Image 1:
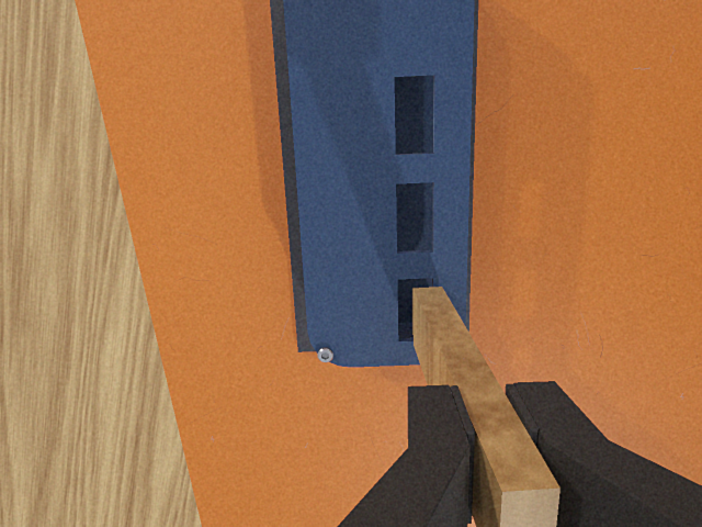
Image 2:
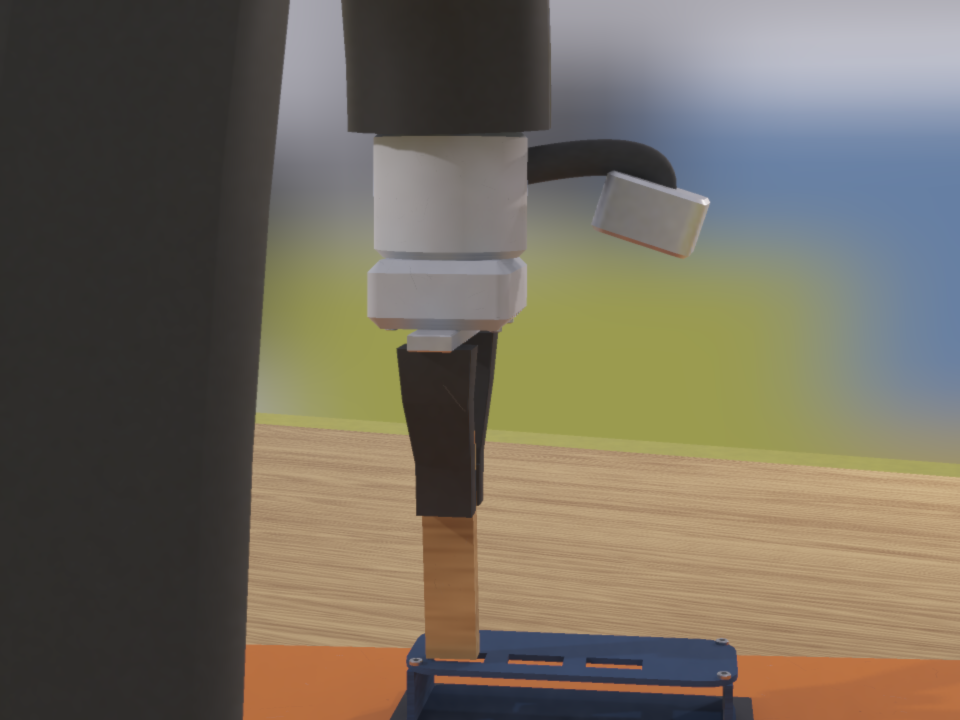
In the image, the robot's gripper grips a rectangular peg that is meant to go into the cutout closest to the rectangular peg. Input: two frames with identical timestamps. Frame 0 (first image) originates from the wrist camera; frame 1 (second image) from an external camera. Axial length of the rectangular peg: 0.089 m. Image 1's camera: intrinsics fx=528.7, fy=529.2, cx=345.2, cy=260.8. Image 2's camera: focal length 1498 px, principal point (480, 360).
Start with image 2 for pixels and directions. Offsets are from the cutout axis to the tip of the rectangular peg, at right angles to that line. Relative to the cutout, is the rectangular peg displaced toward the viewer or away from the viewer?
Toward the viewer

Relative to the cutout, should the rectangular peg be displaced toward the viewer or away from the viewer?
Away from the viewer

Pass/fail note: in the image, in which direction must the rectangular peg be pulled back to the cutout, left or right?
Right

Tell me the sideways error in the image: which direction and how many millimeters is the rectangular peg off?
Left, 1.9 mm

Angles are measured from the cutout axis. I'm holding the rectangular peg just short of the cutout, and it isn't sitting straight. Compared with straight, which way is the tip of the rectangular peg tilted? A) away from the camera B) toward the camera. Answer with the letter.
A
